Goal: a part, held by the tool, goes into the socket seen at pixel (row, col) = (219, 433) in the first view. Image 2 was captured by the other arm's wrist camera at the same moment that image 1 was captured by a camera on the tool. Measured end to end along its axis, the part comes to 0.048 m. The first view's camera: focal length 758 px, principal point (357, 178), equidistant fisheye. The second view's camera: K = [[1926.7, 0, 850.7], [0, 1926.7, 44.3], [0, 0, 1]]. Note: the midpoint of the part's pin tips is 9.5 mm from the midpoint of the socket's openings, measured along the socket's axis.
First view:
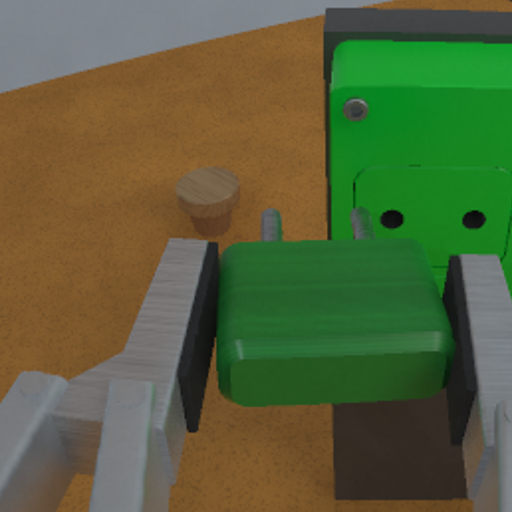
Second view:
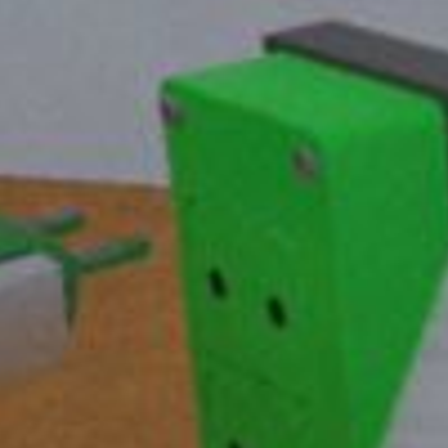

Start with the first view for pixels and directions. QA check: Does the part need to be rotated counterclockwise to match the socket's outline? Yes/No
Yes
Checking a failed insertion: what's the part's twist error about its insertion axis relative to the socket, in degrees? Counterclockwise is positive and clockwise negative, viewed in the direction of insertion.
-3°
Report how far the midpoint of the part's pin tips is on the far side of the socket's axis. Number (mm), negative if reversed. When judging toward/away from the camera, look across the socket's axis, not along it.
-9.3
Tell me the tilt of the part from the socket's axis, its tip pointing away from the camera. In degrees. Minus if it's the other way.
+3
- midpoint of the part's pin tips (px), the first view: (315, 214)
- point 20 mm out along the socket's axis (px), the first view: (439, 278)
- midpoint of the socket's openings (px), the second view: (246, 298)
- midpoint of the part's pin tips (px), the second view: (112, 230)
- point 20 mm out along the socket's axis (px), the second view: (133, 334)
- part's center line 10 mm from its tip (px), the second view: (59, 244)
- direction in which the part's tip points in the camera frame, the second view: [0.58, -0.16, 0.80]
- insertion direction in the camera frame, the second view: [0.69, -0.20, 0.70]
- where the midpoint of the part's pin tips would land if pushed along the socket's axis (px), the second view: (163, 216)
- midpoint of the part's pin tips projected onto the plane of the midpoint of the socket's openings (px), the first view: (317, 189)
